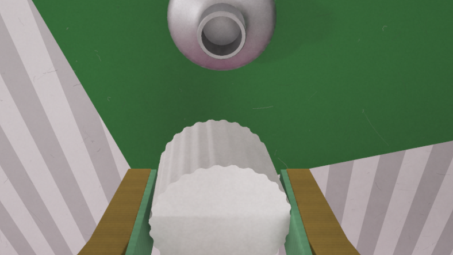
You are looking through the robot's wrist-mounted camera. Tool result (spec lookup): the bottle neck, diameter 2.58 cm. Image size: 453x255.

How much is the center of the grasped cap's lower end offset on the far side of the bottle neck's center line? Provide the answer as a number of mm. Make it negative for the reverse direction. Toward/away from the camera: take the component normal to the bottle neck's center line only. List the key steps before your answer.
Leading end at (215, 170), bottle neck at (221, 36)
Gap along the axis ≈ 91.8 mm
Pushed straight on, it lands at (218, 50)
Its miss has a component of 14.1 px farther from the camera
Scale that way ≈ 1.83 px/mm
Offset = 14.1 / 1.83 = 7.7 mm
Answer: 7.7

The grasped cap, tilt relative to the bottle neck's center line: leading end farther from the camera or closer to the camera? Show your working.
If it were straight, the grasped cap would be seen about 43° from end-on
It's seen about 33° from end-on
Its back end leans 43 - 33 = 10° closer to the camera, so its leading end points farther from the camera
Answer: Farther

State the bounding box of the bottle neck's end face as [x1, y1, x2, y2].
[198, 12, 245, 58]

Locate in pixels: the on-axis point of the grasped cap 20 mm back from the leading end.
(220, 216)

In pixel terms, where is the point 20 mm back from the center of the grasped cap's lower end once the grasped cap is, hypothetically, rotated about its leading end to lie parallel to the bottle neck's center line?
(213, 227)
